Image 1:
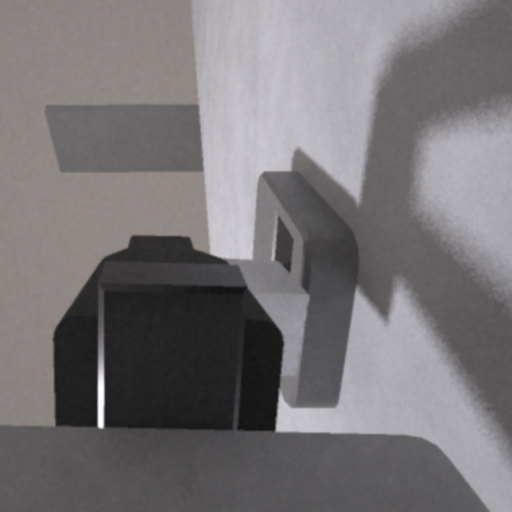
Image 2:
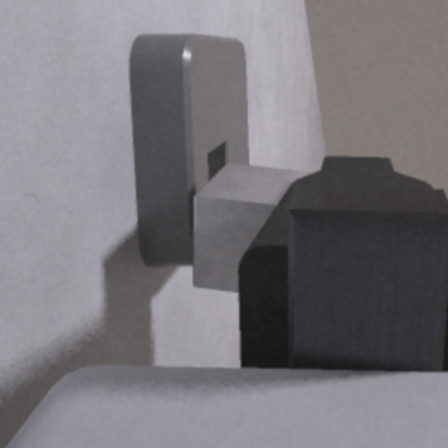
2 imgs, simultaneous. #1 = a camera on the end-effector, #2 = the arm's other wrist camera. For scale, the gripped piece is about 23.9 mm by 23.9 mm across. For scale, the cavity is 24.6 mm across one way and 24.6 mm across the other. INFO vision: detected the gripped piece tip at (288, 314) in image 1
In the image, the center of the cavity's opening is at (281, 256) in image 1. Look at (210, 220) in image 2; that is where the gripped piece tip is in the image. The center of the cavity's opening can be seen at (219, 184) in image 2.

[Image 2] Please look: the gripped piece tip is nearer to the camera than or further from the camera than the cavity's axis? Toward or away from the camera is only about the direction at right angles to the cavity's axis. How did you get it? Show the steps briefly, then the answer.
Image 2: tip at (210, 220), cavity at (219, 184)
Image 1: tip at (288, 314), cavity at (281, 256)
Let g be the gap along the axis, d the offset away from image 2's camera, and s the offset downward in image 2
s ≈ 10.2 mm
In image 2 it looks -2.2 mm out along the axis: 0.97 g + 0.24 d - 0.01 s = -2.2
In image 1 it looks 16.8 mm across the axis (down is positive): -0.69 d - 0.73 s = 16.8
Solving: g = 6.5 mm, d = -35.1 mm
Final answer: Nearer
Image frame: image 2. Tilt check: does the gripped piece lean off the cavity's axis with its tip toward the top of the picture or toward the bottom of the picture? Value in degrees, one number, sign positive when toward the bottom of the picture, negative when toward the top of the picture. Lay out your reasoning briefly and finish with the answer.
Tip at (210, 220)
10 mm back along its center line: (248, 225)
If it were straight, that would be at (248, 220)
The difference has a component of 4.9 px toward the bottom of the picture
At about 3.95 px/mm, that's 4.9 / 3.95 = 1.2 mm
Its rear end leans asin(1.2 / 10) = 7° that way, so its tip points toward the top of the picture
Final answer: -7
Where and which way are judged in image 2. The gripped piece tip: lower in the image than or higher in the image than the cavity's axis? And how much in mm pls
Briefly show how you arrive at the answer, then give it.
Tip at (210, 220), cavity at (219, 184)
Gap along the axis ≈ 6.7 mm
Pushed straight in, it lands at (184, 220)
Its miss has a component of 35.1 px toward the bottom of the picture
Scale that way ≈ 3.45 px/mm
Offset = 35.1 / 3.45 = 10.2 mm
Final answer: Lower, 10.2 mm
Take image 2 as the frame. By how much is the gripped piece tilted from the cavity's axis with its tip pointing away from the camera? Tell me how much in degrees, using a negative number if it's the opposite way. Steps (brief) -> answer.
If it were straight, the gripped piece would be seen about 75° from end-on
It's seen about 73° from end-on
Its rear end leans 75 - 73 = 2° nearer to the camera, so its tip points further from the camera
Final answer: 2
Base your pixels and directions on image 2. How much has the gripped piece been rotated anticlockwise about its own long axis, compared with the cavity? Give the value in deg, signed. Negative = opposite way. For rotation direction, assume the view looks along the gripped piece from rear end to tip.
7
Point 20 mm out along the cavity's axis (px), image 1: (226, 256)
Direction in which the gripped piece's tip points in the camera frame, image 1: [0.99, 0.07, 0.10]
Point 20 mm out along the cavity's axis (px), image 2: (280, 184)
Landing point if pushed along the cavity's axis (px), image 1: (311, 314)
